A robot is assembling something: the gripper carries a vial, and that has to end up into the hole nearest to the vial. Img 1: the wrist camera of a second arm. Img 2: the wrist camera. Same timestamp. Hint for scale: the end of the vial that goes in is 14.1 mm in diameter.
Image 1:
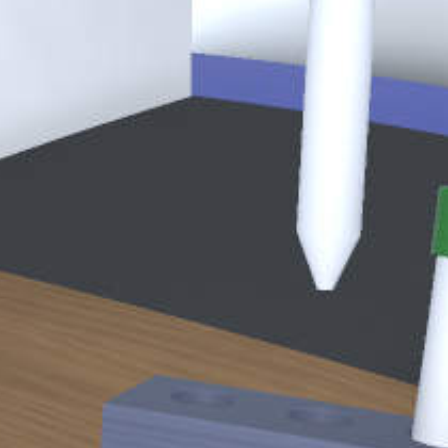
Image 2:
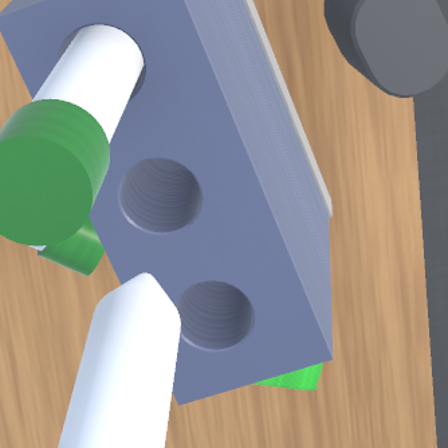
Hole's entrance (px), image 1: (321, 416)
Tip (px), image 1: (324, 289)
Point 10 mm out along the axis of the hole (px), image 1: (326, 374)
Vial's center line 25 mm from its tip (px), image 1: (332, 177)
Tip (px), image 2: (145, 281)
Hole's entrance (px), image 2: (160, 196)
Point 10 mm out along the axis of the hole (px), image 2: (153, 219)
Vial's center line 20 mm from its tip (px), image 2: (131, 350)
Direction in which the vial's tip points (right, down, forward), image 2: [0.01, -0.40, 0.92]
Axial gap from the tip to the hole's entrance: 29 mm
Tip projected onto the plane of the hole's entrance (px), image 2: (165, 207)
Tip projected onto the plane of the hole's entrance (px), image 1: (310, 415)
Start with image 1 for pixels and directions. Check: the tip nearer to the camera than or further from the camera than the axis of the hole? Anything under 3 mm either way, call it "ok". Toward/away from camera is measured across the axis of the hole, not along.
ok
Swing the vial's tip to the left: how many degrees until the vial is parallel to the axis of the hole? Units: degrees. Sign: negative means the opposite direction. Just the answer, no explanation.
3
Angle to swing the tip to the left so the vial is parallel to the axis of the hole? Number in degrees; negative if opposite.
3
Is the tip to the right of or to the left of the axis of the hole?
Left
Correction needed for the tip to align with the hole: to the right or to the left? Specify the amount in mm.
3 mm right
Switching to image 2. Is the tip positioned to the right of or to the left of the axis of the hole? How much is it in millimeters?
2 mm right
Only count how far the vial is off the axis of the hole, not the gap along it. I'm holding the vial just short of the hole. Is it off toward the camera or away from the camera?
It's off away from the camera.
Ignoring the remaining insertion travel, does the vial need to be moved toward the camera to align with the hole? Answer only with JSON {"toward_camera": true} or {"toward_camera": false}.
{"toward_camera": true}
